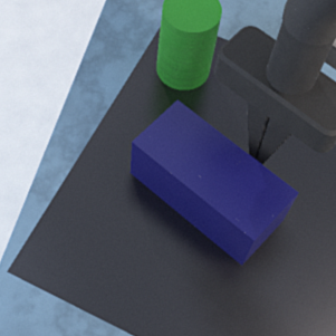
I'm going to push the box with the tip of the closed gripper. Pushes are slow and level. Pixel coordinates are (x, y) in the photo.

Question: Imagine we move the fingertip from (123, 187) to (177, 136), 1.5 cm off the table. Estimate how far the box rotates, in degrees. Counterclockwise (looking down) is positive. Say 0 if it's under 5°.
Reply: -38
